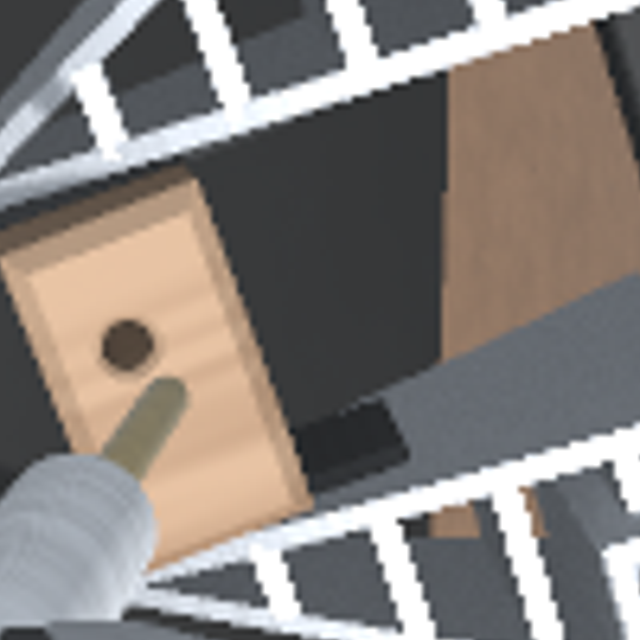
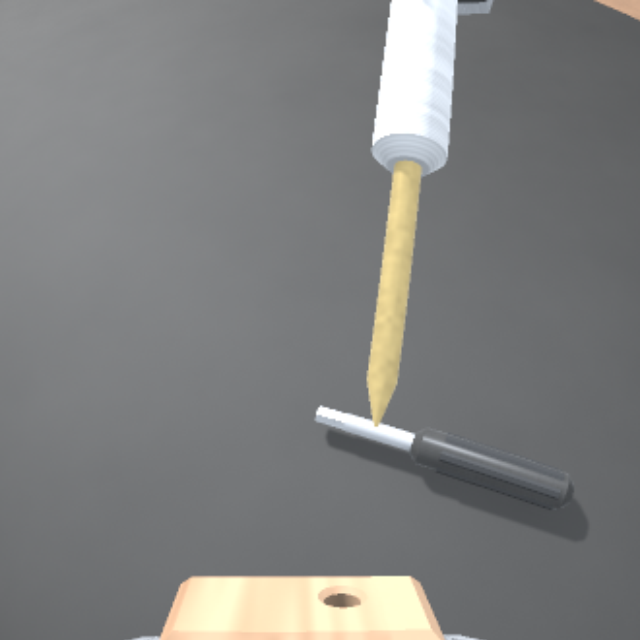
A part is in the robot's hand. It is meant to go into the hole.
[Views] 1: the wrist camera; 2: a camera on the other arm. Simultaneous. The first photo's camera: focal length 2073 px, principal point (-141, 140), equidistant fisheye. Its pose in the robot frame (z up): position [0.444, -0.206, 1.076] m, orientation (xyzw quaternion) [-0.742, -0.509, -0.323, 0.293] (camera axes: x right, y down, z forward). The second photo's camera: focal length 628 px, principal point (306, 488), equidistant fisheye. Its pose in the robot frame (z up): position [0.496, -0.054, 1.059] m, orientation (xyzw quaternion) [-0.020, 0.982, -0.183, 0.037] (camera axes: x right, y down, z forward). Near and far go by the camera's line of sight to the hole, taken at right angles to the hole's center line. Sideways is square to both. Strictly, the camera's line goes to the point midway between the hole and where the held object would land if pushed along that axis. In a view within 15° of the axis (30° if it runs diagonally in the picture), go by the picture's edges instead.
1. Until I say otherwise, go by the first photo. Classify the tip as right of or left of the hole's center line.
Right
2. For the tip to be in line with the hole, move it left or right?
Left
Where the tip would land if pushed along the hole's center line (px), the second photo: (369, 602)
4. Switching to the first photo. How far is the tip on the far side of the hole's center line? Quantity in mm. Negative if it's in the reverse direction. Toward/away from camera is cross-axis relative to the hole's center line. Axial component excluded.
-3
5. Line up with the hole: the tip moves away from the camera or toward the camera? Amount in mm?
3 mm away
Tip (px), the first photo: (178, 380)
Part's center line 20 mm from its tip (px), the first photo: (125, 460)
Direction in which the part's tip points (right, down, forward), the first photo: [0.31, -0.14, 0.94]
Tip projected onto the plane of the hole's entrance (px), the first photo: (135, 307)
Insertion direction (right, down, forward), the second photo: [0.00, 0.96, 0.28]
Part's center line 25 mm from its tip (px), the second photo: (402, 214)
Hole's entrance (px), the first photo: (128, 347)
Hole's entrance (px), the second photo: (342, 596)
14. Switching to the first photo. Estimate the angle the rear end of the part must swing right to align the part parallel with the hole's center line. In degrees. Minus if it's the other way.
16
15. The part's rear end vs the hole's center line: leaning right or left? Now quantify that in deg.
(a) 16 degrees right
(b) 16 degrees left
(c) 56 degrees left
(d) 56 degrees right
b
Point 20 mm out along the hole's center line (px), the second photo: (346, 428)
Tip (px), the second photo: (375, 426)
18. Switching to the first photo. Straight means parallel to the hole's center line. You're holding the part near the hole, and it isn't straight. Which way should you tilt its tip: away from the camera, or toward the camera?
toward
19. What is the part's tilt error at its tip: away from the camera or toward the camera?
The tip is off by 11° away from the camera.
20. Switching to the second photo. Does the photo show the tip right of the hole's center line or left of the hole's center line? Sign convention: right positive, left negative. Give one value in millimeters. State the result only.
3
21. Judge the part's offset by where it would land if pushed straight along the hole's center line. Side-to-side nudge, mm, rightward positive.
-3 mm
